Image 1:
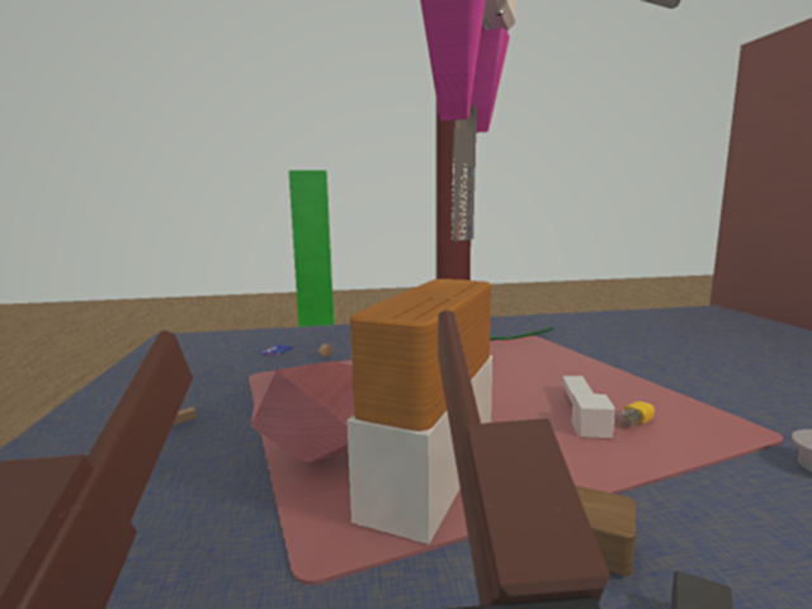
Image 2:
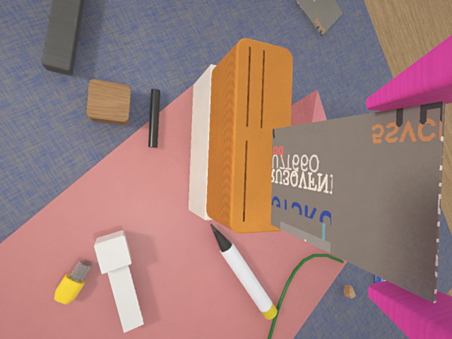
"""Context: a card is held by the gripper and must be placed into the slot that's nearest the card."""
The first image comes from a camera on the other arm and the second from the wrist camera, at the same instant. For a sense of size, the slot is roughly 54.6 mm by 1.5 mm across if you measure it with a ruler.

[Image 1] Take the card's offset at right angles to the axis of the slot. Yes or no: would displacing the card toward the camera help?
No

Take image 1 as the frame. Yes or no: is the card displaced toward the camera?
Yes

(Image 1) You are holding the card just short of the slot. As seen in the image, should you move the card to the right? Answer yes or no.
Yes

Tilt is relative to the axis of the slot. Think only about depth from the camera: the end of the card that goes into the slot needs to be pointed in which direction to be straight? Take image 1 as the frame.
Away from the camera
